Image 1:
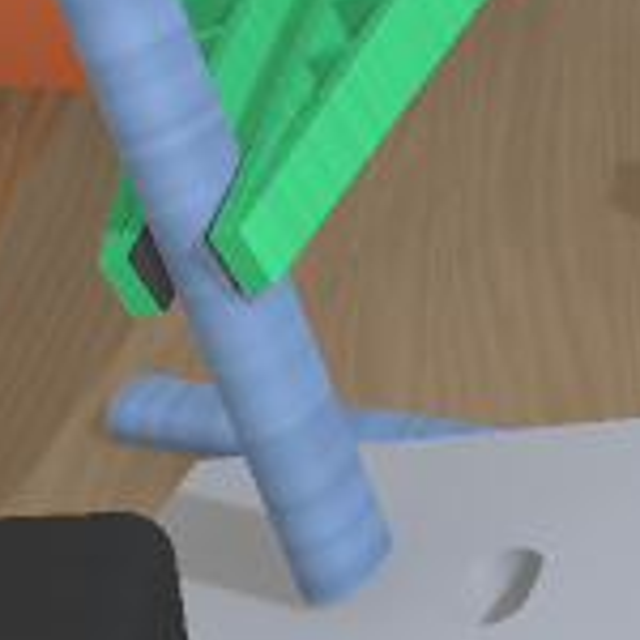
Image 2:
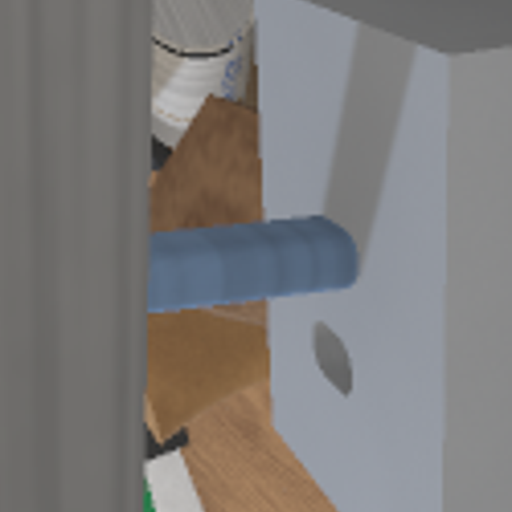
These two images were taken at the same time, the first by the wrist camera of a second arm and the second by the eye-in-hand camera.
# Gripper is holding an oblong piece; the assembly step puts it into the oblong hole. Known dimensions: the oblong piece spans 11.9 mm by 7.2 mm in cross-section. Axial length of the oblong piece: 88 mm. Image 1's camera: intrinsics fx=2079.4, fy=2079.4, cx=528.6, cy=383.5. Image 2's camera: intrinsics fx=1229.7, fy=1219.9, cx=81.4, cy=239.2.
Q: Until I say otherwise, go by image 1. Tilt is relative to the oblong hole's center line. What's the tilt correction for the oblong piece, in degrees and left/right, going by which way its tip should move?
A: 2° left
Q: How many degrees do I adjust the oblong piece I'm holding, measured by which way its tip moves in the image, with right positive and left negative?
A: -2°
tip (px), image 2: [332, 251]
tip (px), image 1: [348, 570]
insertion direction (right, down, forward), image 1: [0.26, 0.86, 0.43]
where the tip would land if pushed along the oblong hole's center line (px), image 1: [351, 577]
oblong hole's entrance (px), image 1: [495, 586]
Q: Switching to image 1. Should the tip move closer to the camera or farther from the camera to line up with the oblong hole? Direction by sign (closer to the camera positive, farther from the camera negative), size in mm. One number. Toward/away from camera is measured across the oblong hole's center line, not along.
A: 10
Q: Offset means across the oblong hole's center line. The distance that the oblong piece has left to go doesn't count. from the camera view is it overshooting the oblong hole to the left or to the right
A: to the left
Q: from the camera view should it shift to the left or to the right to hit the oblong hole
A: to the right
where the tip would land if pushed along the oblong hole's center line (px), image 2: [339, 250]
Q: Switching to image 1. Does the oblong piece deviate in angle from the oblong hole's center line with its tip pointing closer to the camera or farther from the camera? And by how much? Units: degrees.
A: closer, 7°
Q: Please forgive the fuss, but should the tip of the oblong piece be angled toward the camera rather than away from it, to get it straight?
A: No
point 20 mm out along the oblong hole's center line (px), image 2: [177, 386]
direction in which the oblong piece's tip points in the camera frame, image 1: [0.32, 0.89, 0.32]
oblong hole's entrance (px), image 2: [331, 357]
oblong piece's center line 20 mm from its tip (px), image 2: [173, 269]
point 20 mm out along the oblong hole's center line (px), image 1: [432, 392]
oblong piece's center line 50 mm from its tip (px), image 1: [144, 63]
